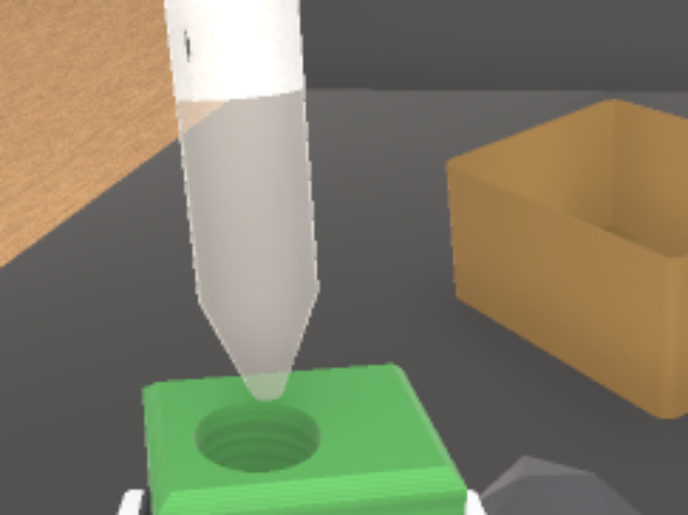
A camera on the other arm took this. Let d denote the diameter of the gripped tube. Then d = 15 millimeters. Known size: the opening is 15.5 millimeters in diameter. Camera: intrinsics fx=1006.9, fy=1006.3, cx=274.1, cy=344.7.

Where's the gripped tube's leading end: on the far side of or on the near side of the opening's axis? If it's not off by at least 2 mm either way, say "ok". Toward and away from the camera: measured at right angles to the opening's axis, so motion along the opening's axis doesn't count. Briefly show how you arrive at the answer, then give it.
Tip at (267, 394), opening at (257, 434)
Gap along the axis ≈ 0.5 mm
Pushed straight in, it lands at (267, 398)
Its miss has a component of 36.7 px to the far side
Scale that way ≈ 4.32 px/mm
Offset = 36.7 / 4.32 = 8.5 mm
=> Far side

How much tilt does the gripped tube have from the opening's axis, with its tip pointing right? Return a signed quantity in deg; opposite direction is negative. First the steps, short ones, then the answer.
Tip at (267, 394)
30 mm back along its center line: (246, 161)
If it were straight, that would be at (268, 171)
The difference has a component of 22.2 px left
At about 8.57 px/mm, that's 22.2 / 8.57 = 2.6 mm
Its tail end leans asin(2.6 / 30) = 5° that way, so its tip points right
=> +5

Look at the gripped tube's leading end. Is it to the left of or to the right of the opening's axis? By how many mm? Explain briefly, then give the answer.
Tip at (267, 394), opening at (257, 434)
Gap along the axis ≈ 0.5 mm
Pushed straight in, it lands at (267, 398)
Its miss has a component of 9.5 px right
Scale that way ≈ 7.98 px/mm
Offset = 9.5 / 7.98 = 1.2 mm
=> Right, 1.2 mm

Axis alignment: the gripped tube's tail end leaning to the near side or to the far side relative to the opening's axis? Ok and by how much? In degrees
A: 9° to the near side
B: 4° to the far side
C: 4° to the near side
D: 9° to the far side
D
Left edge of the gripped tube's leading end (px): (253, 396)
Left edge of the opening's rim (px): (194, 434)
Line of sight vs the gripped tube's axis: 68°
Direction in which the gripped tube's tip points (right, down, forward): [0.08, 0.94, 0.33]
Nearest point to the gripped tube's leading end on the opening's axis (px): (257, 431)
